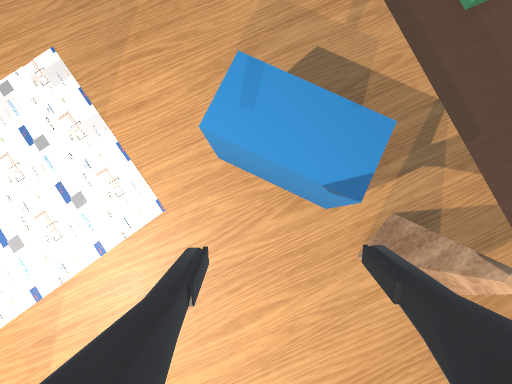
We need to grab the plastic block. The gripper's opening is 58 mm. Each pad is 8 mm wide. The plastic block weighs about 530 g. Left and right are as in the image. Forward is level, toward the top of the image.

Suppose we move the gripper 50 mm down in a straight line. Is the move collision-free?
Yes.
